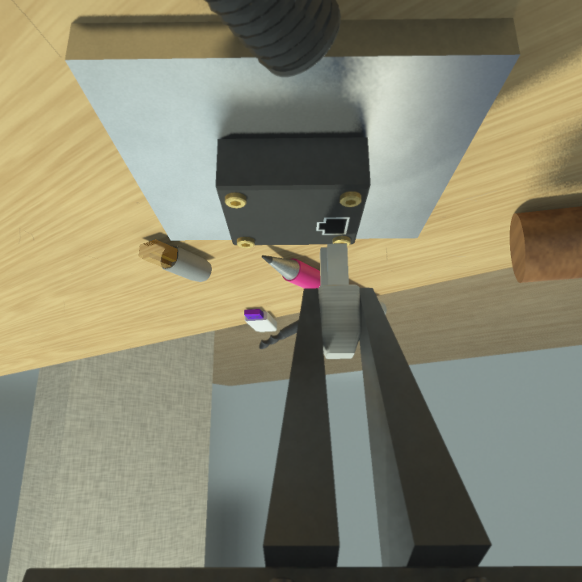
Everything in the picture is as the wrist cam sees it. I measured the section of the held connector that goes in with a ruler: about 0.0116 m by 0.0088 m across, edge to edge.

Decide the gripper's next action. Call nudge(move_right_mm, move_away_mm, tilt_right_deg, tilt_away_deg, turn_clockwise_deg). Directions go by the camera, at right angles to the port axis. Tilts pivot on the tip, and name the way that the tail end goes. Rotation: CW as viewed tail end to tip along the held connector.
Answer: nudge(0.1, -2.2, 0, 0, 0)
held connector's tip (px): (335, 249)
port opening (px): (335, 226)
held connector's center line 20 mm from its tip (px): (337, 305)
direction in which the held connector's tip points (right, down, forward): [0.00, -0.95, 0.31]
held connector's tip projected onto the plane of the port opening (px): (335, 229)
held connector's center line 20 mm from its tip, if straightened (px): (337, 305)
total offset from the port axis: 2.2 mm
